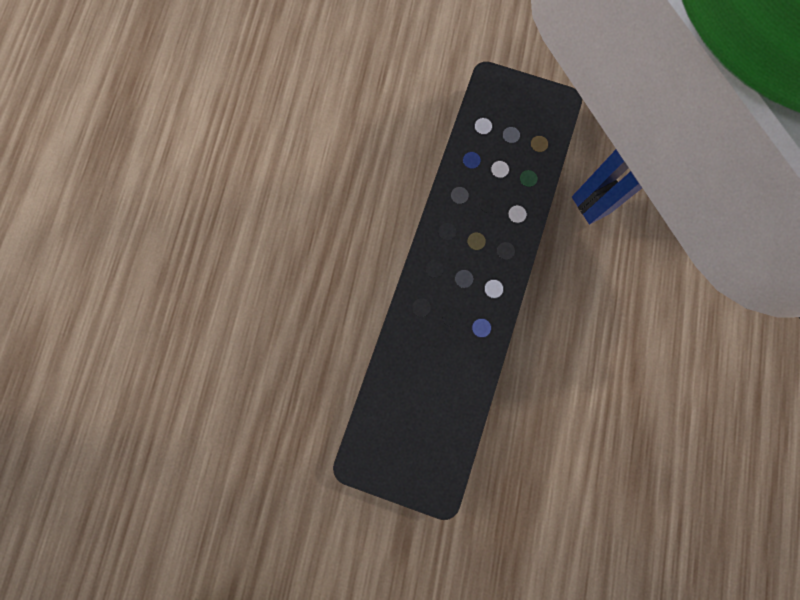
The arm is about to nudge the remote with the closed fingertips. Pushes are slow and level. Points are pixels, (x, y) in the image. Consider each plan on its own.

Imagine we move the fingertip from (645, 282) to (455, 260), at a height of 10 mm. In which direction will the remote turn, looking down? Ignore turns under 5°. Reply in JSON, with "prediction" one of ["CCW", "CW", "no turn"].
{"prediction": "CCW"}

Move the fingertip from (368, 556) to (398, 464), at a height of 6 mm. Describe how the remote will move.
It slides along with almost no turn.

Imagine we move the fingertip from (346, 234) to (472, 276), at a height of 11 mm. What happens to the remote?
It slides along with almost no turn.

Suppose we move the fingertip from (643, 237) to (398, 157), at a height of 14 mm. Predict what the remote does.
It slides, and turns counterclockwise by about 40° (seen from above).

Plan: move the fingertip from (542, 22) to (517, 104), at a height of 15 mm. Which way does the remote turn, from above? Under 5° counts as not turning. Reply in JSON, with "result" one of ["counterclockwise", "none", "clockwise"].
{"result": "none"}

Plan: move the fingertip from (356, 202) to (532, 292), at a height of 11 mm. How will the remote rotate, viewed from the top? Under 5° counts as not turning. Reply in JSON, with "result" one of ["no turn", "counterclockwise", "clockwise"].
{"result": "clockwise"}

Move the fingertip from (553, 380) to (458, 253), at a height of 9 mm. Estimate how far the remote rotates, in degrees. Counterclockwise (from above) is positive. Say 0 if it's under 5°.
0

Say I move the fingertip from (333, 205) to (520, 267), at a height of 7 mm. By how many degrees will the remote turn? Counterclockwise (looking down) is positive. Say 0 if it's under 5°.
-30

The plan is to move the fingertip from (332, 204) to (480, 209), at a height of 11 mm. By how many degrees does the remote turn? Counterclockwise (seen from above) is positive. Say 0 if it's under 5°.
-19

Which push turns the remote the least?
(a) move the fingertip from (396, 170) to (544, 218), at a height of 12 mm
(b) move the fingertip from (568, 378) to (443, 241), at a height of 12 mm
(b)

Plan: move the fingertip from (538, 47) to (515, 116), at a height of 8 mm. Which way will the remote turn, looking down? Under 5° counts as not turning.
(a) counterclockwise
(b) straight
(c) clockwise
b
